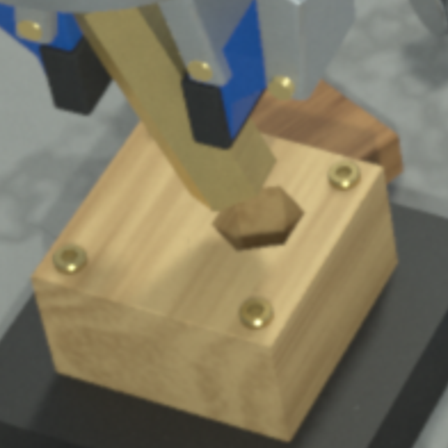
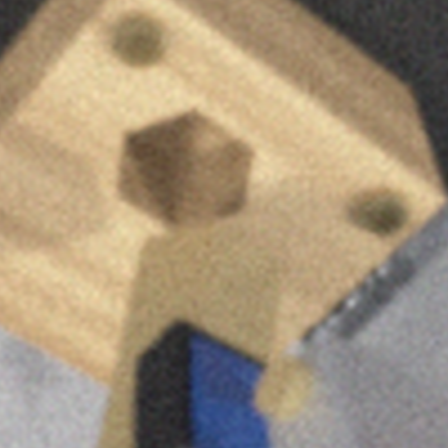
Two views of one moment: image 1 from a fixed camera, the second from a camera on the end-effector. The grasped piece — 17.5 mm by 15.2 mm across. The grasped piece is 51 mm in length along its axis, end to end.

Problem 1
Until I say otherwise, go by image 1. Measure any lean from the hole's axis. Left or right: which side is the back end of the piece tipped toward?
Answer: Left

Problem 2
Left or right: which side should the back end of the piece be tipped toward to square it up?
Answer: Right

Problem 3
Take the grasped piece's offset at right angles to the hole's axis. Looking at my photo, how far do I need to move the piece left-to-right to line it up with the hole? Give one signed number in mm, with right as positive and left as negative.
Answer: +2.9 mm

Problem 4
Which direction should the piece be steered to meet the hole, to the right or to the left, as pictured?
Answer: It should be steered to the right.

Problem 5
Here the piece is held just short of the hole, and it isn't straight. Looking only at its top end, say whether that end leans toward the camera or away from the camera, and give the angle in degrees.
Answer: Away from the camera, 8°

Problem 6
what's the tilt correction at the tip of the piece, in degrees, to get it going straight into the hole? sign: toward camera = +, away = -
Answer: -8°

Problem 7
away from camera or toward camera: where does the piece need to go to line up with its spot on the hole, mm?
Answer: away from camera, 2.8 mm

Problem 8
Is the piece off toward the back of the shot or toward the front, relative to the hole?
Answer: Toward the front
